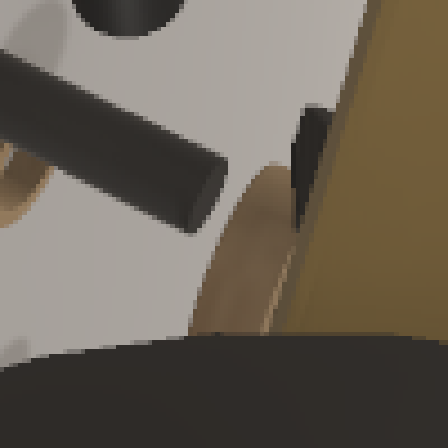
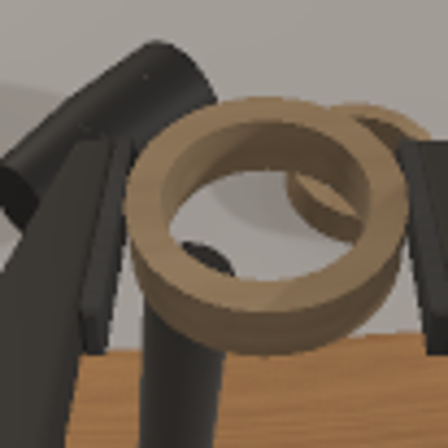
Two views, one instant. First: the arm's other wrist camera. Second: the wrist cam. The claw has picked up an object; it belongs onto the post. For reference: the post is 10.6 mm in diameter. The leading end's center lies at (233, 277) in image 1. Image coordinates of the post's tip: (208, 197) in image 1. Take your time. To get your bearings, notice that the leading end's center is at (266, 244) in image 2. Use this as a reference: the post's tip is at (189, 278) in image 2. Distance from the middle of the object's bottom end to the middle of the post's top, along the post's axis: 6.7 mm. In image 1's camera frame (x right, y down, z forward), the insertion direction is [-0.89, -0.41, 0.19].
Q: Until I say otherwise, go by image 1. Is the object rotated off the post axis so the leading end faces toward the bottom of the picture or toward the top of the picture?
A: down
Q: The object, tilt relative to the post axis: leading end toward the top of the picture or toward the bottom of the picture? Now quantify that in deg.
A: 6 degrees down
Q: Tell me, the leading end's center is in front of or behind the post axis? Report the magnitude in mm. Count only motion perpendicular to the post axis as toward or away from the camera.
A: 3.0 mm behind
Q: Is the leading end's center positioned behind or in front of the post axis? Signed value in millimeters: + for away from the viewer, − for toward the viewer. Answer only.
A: +3.0
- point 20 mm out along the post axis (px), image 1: (355, 267)
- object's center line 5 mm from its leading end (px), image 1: (270, 291)
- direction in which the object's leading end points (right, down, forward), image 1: [-0.93, -0.31, 0.21]
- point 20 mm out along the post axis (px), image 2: (200, 158)
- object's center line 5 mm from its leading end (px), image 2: (266, 215)
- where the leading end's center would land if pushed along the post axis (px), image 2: (260, 281)
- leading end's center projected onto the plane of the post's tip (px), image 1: (186, 254)
